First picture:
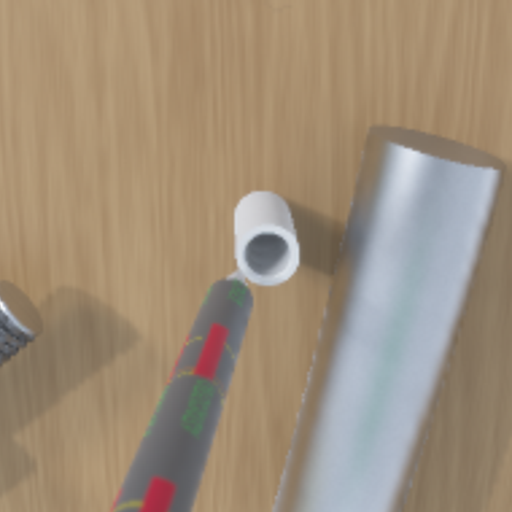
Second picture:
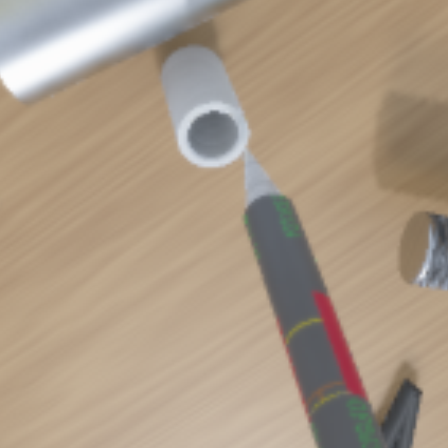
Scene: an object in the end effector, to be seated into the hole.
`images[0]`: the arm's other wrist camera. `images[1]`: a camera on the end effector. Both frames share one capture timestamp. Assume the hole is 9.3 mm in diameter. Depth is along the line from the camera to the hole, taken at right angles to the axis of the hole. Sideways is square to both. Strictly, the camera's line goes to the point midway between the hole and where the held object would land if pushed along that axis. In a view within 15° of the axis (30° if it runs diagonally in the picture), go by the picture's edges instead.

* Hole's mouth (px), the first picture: (268, 255)
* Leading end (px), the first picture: (240, 271)
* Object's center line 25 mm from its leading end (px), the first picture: (226, 309)
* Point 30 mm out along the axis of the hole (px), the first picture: (275, 307)
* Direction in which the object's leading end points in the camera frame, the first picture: [0.21, -0.45, 0.87]
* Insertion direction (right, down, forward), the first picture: [0.09, -0.49, 0.86]
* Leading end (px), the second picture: (245, 150)
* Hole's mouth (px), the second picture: (213, 135)
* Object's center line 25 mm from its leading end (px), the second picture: (276, 233)
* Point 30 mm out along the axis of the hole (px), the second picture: (240, 217)
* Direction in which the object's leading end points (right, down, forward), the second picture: [-0.06, -0.50, 0.86]
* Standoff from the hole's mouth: 1.2 mm
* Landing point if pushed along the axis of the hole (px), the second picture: (244, 147)
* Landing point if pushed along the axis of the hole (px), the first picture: (240, 269)

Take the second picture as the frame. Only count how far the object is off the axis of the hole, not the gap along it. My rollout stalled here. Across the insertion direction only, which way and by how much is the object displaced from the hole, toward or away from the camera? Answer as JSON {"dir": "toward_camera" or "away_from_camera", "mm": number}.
{"dir": "away_from_camera", "mm": 4.5}

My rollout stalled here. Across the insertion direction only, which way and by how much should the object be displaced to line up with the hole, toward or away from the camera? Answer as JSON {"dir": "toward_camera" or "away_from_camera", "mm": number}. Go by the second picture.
{"dir": "toward_camera", "mm": 4.5}

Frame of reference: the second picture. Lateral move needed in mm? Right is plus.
-4.6 mm

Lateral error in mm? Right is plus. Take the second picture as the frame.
4.6 mm

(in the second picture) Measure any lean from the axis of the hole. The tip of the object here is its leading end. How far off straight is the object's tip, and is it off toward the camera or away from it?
7.2°, toward the camera

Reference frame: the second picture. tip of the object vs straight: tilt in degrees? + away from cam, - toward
-7.2°

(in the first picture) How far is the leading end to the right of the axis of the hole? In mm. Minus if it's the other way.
-5.9

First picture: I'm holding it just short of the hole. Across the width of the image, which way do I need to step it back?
To the right.
